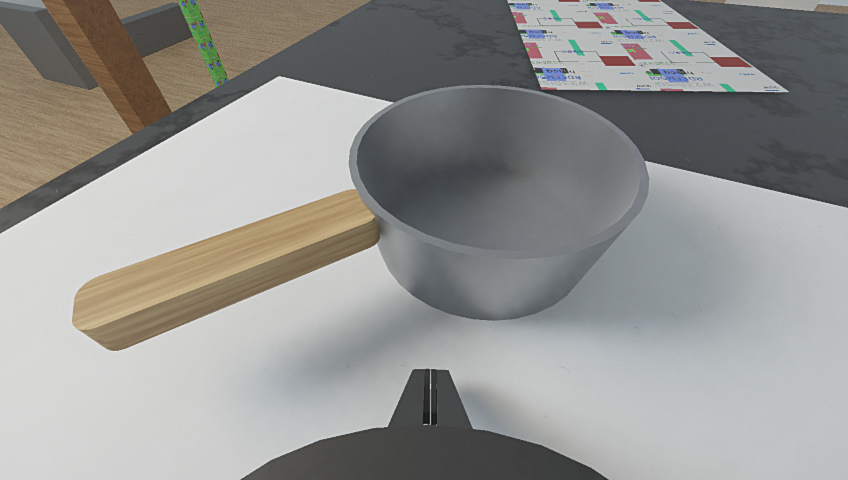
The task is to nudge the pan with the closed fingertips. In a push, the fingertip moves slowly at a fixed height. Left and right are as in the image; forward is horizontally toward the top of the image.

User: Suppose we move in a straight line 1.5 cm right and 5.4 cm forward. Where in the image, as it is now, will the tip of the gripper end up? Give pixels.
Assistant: (459, 262)

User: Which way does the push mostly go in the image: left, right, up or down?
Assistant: up

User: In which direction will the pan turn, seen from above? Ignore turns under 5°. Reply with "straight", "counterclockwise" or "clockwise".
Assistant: straight

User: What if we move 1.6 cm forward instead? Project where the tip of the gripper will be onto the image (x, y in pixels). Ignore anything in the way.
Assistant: (430, 335)

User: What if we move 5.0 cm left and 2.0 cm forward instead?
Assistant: (308, 327)

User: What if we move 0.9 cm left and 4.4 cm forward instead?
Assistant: (409, 279)

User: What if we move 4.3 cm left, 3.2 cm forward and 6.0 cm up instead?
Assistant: (293, 195)
